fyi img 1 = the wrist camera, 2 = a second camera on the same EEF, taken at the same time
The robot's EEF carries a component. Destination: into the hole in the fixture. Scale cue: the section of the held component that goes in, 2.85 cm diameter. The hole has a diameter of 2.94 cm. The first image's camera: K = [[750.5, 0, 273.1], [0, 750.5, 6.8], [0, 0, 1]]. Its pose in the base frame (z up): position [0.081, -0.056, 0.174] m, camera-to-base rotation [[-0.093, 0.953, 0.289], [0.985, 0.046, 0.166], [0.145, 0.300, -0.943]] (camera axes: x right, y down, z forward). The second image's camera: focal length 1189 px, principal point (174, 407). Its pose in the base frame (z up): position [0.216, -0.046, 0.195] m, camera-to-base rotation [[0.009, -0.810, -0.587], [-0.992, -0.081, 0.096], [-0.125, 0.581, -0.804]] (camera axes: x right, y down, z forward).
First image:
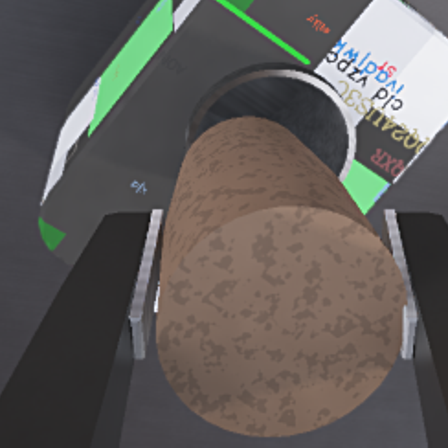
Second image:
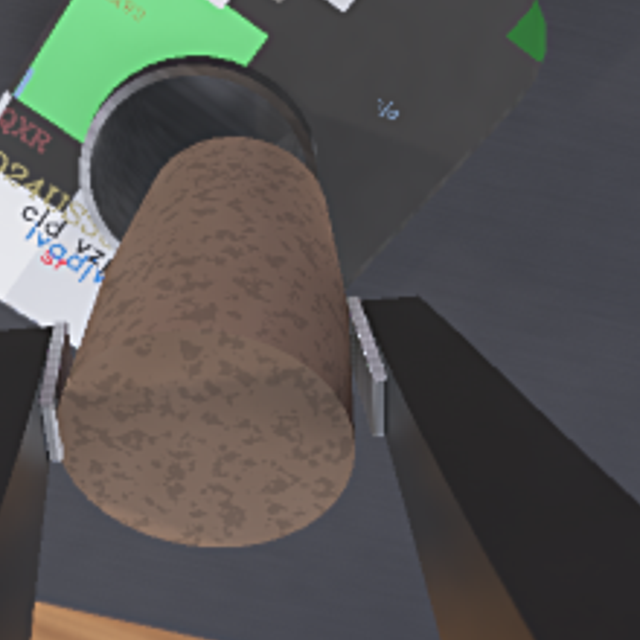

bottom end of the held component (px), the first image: (245, 179)
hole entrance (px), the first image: (272, 148)
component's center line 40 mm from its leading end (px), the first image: (282, 316)
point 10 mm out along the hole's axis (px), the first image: (280, 176)
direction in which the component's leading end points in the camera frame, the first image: [-0.15, -0.19, 0.97]
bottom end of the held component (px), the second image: (236, 217)
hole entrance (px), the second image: (197, 182)
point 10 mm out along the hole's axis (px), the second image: (188, 215)
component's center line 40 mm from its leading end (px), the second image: (204, 436)
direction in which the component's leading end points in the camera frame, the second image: [0.12, -0.67, 0.73]
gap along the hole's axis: 10.4 mm
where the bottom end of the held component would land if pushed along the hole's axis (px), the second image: (243, 181)
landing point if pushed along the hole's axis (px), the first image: (239, 150)
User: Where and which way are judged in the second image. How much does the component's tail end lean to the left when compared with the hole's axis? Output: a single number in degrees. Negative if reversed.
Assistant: -1
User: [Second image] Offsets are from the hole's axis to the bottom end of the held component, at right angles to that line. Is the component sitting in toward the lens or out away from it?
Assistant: in
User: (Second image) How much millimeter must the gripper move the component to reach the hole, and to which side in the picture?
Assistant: 5.9 mm to the left
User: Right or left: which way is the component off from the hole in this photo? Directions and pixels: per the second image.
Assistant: It's off to the right.
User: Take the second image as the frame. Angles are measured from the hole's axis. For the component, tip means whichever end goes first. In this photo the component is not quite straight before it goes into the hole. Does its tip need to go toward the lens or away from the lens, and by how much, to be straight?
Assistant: Away from the lens, 6°
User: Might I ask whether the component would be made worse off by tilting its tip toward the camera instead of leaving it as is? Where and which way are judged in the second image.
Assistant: Yes
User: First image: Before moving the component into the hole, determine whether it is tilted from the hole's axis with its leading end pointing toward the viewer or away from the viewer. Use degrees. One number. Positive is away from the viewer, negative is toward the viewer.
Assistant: 6
